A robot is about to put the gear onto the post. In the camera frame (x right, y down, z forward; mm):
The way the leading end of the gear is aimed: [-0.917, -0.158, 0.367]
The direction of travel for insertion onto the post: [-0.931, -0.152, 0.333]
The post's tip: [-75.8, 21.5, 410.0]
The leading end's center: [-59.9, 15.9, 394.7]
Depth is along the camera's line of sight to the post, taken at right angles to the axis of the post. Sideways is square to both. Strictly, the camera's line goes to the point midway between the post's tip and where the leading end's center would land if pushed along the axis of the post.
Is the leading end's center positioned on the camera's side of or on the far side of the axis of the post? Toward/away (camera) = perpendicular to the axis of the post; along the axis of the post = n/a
Camera's side

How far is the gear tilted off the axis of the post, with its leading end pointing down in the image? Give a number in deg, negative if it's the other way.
-1

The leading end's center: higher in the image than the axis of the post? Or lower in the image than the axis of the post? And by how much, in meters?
Higher, 0.007 m

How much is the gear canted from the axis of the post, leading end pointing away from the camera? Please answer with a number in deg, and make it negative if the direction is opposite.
2
